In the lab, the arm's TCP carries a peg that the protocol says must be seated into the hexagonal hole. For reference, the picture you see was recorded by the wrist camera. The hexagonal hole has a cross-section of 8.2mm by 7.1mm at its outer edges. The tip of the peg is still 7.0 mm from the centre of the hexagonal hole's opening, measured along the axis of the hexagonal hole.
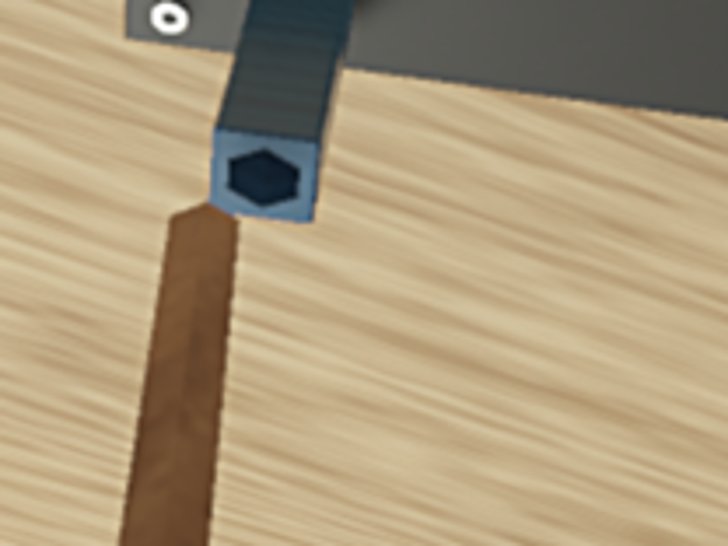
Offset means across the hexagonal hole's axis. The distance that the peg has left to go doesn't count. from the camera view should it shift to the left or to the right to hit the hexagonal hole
to the right
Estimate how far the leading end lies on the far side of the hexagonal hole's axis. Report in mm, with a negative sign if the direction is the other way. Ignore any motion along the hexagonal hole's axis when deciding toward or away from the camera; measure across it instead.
+2
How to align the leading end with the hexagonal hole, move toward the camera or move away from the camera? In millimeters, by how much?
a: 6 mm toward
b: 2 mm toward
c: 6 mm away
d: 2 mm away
b
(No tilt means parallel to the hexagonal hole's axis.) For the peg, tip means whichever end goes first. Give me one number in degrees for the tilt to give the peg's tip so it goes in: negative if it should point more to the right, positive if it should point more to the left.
-5°
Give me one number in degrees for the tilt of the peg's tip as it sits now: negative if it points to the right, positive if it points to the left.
+5°
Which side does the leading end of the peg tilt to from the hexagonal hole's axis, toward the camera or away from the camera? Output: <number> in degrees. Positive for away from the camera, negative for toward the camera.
+8
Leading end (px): x=203, y=233
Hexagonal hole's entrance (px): x=263, y=178
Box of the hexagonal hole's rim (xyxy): [226, 148, 300, 207]
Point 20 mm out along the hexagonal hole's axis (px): x=224, y=343
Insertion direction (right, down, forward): [0.08, -0.53, 0.84]
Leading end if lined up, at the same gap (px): x=250, y=232
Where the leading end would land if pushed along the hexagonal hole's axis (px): x=218, y=180
